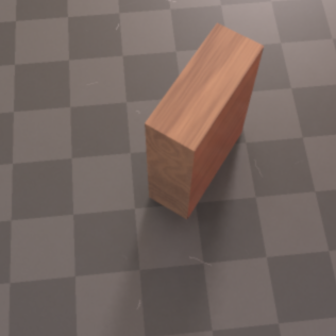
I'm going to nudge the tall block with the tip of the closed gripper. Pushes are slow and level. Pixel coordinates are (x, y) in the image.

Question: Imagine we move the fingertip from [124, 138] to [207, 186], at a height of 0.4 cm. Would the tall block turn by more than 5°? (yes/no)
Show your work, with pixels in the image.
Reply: In the image, it goes mostly right.
The center of mass is at [200, 128]. Projected to the push's height, it's at [197, 160].
The push's line passes below the center of mass.
Pushing right, below the center of mass, turns it counterclockwise.
Answer: yes
